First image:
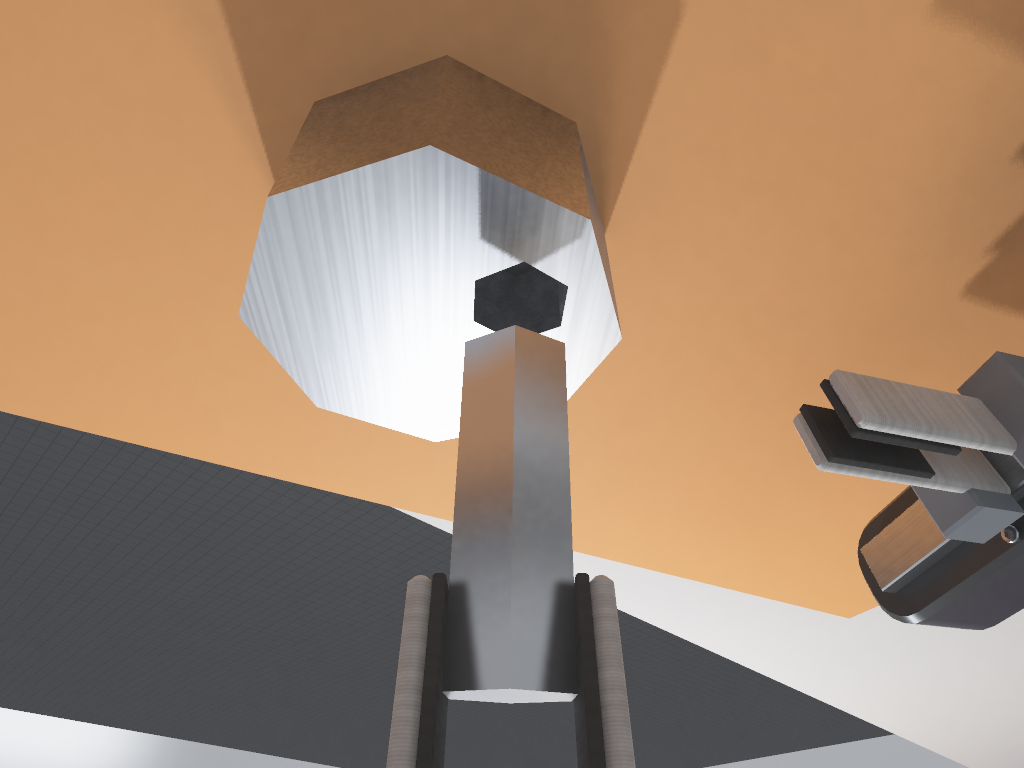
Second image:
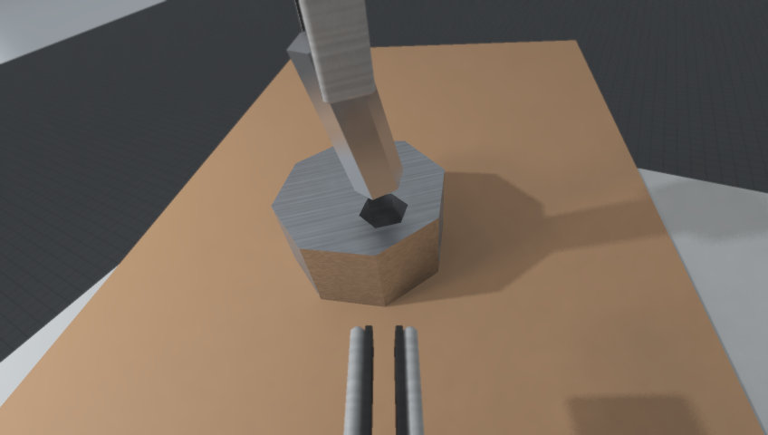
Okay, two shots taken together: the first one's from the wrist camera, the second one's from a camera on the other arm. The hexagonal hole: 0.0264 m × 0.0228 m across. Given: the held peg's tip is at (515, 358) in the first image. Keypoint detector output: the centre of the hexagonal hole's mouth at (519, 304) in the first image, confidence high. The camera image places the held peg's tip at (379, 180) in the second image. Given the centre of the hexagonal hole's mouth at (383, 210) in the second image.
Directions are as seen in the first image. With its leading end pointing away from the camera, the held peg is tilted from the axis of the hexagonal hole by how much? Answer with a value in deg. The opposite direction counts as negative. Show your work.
Leading end at (515, 358)
50 mm back along its center line: (511, 578)
If it were straight, that would be at (515, 560)
The difference has a component of 22.4 px further from the camera
At about 2.46 px/mm, that's 22.4 / 2.46 = 9.1 mm
Its back end leans asin(9.1 / 50) = 10° that way, so its leading end points nearer to the camera
Answer: -10
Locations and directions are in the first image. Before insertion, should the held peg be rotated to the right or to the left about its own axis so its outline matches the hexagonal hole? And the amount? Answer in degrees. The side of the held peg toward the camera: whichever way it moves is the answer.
Right, 4 degrees
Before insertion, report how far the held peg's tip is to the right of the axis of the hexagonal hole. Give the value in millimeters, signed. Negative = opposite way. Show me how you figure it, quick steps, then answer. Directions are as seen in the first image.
Leading end at (515, 358), hexagonal hole at (519, 304)
Gap along the axis ≈ 19.3 mm
Pushed straight in, it lands at (514, 303)
Its miss has a component of 4.6 px to the left
Scale that way ≈ 3.97 px/mm
Offset = 4.6 / 3.97 = 1.2 mm
Answer: -1.2
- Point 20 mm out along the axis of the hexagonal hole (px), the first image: (520, 361)
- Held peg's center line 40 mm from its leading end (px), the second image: (350, 110)
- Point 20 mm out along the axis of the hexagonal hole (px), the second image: (379, 180)
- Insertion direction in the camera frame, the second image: [0.10, 0.69, 0.72]
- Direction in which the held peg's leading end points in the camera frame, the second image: [0.28, 0.64, 0.72]
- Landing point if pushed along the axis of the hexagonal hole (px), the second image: (383, 208)
